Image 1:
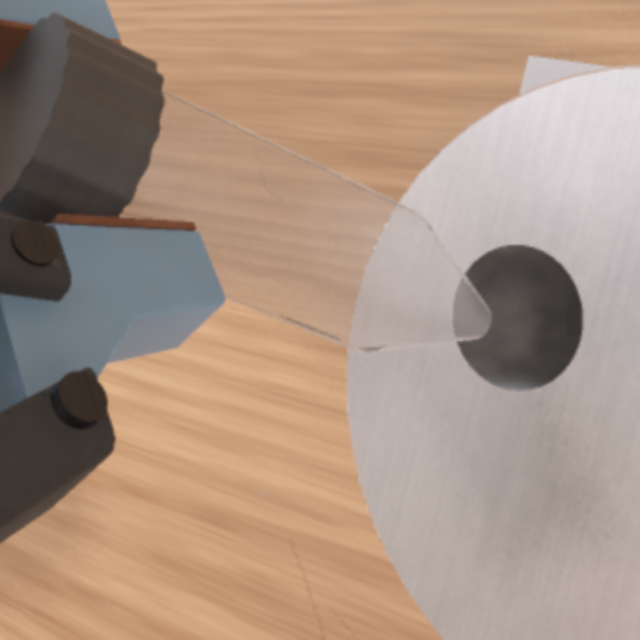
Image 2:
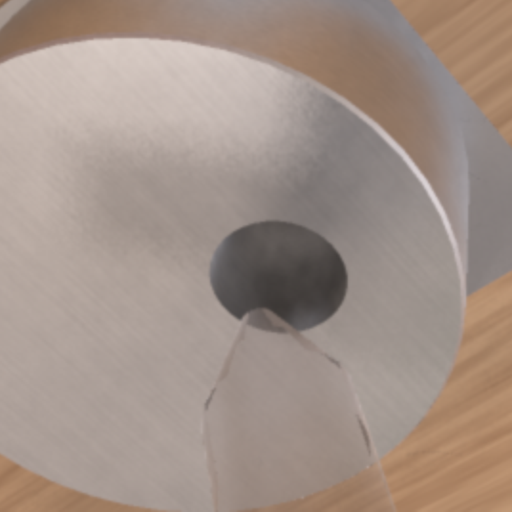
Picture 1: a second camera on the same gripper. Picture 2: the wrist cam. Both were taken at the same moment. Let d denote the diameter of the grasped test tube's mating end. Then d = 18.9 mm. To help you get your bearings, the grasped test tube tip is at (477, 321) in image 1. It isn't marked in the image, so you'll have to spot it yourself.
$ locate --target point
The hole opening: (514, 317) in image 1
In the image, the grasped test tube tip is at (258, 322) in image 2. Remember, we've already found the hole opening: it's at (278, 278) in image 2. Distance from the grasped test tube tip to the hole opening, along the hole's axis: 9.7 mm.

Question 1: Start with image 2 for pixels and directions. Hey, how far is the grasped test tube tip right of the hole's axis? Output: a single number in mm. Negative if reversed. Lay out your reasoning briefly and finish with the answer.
Tip at (258, 322), hole at (278, 278)
Gap along the axis ≈ 9.7 mm
Pushed straight in, it lands at (270, 278)
Its miss has a component of 7.8 px left
Scale that way ≈ 7.03 px/mm
Offset = 7.8 / 7.03 = 1.1 mm
=> -1.1

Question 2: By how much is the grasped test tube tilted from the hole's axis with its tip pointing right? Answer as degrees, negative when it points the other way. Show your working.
Tip at (258, 322)
30 mm back along its center line: (300, 492)
If it were straight, that would be at (207, 499)
The difference has a component of 87.5 px right
At about 8.99 px/mm, that's 87.5 / 8.99 = 9.7 mm
Its tail end leans asin(9.7 / 30) = 19° that way, so its tip points left
=> -19
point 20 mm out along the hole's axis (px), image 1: (425, 311)
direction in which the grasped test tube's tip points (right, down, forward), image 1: [0.84, 0.37, 0.40]
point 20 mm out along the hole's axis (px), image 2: (251, 375)
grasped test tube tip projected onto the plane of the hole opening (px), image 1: (519, 324)

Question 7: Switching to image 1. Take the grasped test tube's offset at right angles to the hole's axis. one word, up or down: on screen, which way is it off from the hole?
down

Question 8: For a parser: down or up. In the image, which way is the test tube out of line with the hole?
down
